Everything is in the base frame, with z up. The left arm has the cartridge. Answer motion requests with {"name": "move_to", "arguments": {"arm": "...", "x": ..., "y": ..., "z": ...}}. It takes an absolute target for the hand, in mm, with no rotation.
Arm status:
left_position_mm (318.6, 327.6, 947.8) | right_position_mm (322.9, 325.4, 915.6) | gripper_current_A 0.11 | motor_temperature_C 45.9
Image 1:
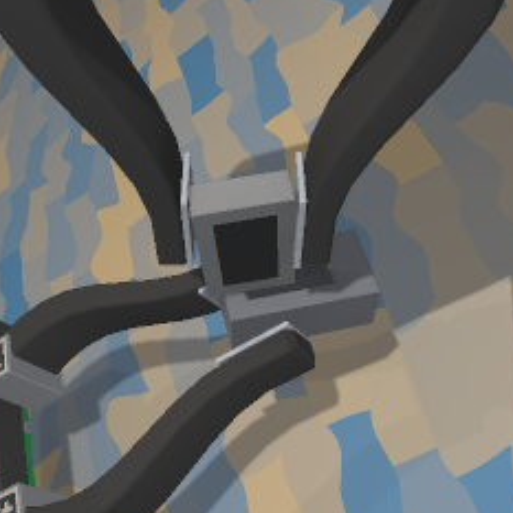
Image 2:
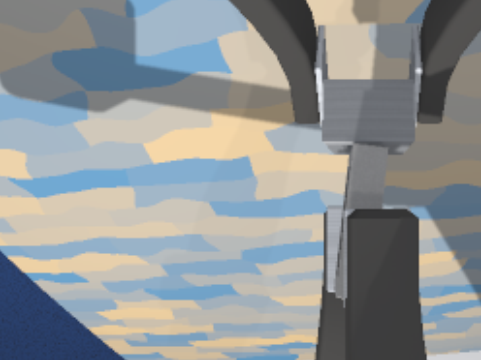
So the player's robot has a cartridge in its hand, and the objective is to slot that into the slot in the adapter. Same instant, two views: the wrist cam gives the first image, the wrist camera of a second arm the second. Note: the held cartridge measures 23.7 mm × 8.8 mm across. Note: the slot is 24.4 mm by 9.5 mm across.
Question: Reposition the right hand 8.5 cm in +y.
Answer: {"name": "move_to", "arguments": {"arm": "right", "x": 322.9, "y": 410.4, "z": 915.6}}
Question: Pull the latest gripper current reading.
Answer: 0.11 A
